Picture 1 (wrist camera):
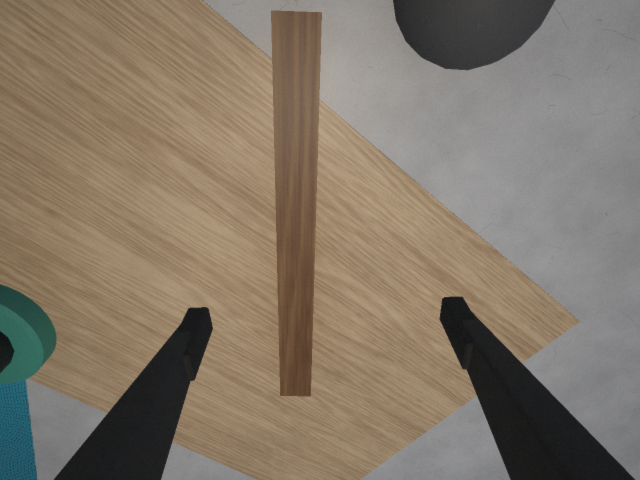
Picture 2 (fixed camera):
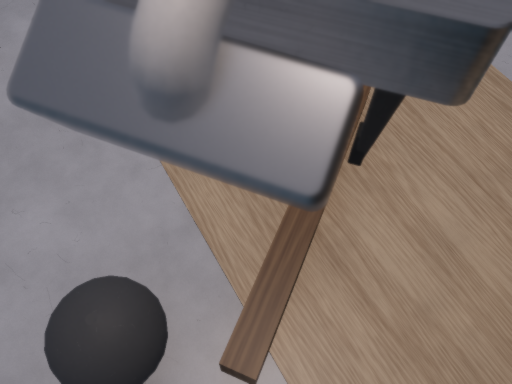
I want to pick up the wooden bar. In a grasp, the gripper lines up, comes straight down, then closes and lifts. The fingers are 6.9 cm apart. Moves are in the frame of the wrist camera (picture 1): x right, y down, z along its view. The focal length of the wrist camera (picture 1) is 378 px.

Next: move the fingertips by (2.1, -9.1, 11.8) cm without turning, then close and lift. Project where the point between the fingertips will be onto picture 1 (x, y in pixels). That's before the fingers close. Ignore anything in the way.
(356, 128)

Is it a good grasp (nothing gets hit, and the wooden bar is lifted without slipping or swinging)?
No.

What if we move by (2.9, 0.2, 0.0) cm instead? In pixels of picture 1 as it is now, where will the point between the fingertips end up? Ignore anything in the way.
(420, 320)

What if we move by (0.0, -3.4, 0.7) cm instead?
(325, 204)

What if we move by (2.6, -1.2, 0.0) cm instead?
(411, 272)

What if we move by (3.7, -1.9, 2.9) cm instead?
(421, 247)

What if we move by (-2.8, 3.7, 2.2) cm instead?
(245, 403)

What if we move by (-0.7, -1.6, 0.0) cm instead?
(302, 260)

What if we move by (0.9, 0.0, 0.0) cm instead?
(355, 313)

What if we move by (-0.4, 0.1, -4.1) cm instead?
(309, 358)
